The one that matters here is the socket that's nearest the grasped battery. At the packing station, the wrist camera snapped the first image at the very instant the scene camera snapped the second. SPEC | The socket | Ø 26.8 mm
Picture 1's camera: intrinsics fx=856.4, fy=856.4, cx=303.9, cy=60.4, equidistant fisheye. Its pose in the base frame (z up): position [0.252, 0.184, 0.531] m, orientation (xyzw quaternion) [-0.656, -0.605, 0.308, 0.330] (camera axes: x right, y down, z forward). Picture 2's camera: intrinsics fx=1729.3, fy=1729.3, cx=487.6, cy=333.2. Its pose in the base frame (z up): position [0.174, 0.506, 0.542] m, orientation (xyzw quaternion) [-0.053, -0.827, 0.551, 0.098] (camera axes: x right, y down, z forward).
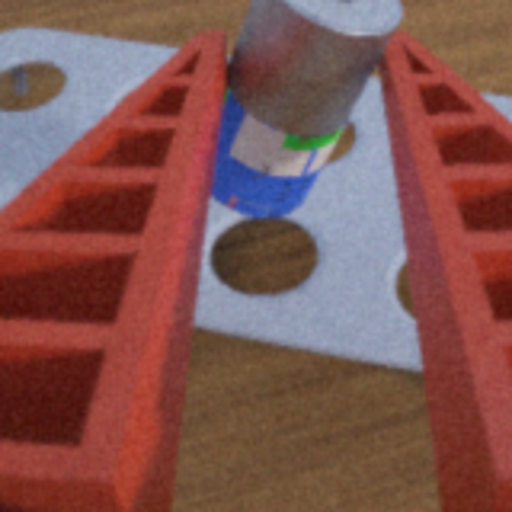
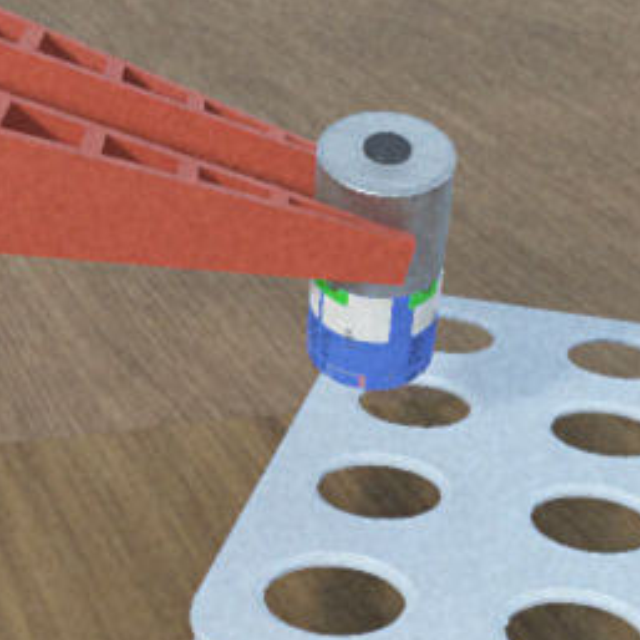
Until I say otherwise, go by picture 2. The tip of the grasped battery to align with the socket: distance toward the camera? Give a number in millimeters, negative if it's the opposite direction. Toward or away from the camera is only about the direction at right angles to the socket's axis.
1.0

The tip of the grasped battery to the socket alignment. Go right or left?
Right

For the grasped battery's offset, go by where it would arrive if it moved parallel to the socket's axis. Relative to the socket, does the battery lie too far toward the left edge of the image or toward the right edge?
It lies too far toward the left edge.

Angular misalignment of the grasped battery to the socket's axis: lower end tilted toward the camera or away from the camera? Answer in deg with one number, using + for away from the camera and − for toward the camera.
20

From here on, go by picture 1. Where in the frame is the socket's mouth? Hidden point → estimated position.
[263, 250]

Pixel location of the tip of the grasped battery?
[250, 171]

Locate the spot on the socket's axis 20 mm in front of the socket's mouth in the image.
[260, 192]

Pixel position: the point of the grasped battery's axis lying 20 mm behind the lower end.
[281, 105]

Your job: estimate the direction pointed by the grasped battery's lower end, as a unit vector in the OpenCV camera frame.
[-0.34, 0.74, 0.58]

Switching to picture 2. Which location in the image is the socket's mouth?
[380, 484]

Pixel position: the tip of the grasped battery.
[370, 346]

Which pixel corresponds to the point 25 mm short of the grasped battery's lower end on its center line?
[378, 253]

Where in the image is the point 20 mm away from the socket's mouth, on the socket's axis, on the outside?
[387, 398]

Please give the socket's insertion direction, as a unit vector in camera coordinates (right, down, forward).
[-0.10, 0.92, 0.37]

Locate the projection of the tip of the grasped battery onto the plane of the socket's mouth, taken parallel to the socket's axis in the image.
[358, 480]

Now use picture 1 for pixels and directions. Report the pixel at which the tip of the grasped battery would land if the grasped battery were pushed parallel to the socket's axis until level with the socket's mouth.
[257, 264]

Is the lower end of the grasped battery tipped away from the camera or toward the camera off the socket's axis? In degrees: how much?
4° away

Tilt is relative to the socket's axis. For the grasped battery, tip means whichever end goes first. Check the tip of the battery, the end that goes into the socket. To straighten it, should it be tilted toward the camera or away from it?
Toward the camera
